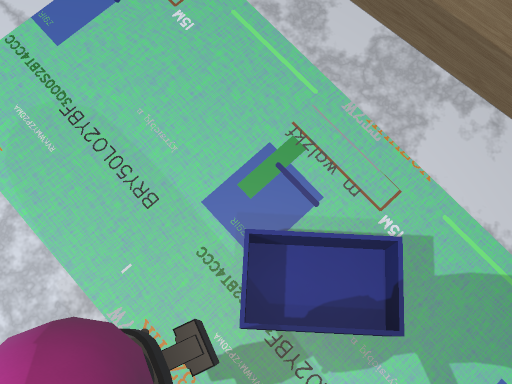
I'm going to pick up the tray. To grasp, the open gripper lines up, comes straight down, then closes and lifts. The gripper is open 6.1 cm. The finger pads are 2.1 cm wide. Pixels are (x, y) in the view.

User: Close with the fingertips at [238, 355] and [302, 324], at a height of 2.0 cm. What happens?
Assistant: A finger hits the tray on the way in.
